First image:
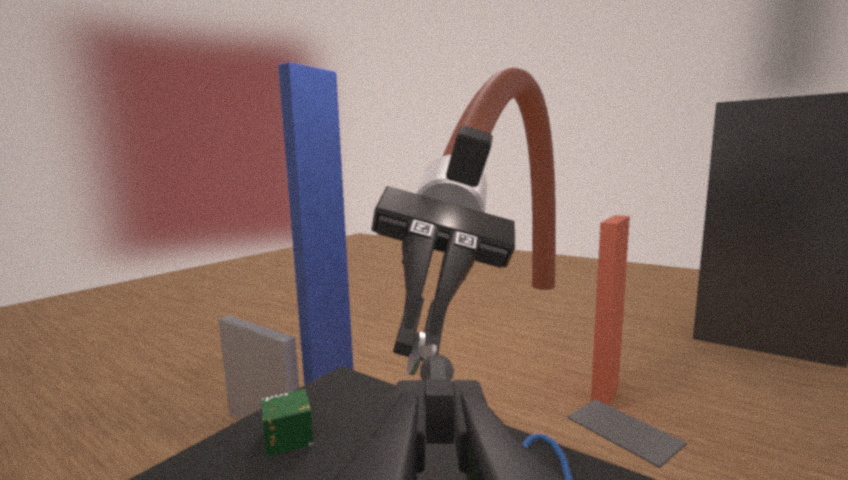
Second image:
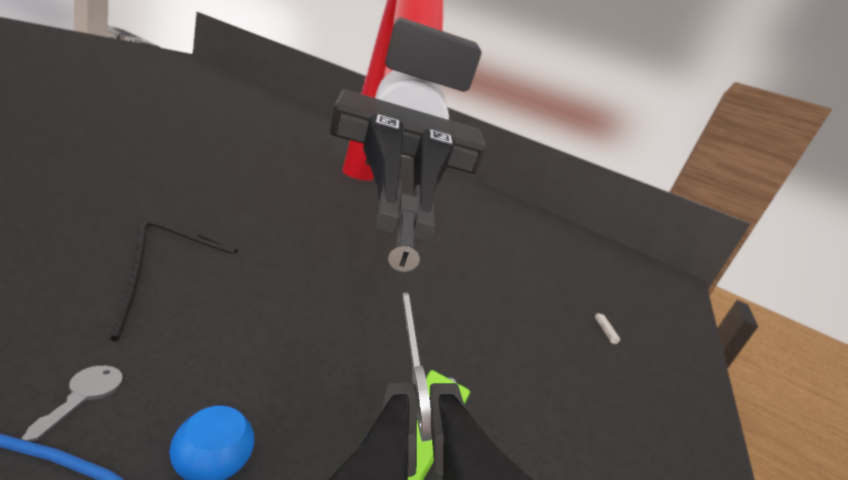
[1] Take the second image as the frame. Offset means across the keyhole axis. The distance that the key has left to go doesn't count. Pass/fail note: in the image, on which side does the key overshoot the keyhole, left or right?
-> Right

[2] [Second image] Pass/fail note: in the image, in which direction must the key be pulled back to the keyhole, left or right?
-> Left

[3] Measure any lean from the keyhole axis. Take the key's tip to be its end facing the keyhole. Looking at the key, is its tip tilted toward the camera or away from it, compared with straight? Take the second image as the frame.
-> toward

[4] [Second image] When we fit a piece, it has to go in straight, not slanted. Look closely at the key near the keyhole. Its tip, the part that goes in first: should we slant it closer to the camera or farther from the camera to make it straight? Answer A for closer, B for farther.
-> B

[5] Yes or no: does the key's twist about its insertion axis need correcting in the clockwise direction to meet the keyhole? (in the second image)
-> Yes

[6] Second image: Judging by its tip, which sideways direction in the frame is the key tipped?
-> Left
